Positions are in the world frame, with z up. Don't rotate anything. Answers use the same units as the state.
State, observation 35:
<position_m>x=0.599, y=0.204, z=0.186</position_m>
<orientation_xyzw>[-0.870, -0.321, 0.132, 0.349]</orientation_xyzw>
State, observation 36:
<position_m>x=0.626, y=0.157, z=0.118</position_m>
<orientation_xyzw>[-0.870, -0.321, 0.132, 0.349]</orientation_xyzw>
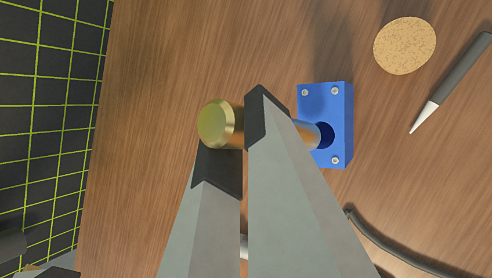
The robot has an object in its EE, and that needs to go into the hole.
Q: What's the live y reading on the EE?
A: 0.157 m

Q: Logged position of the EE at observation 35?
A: x=0.599, y=0.204, z=0.186
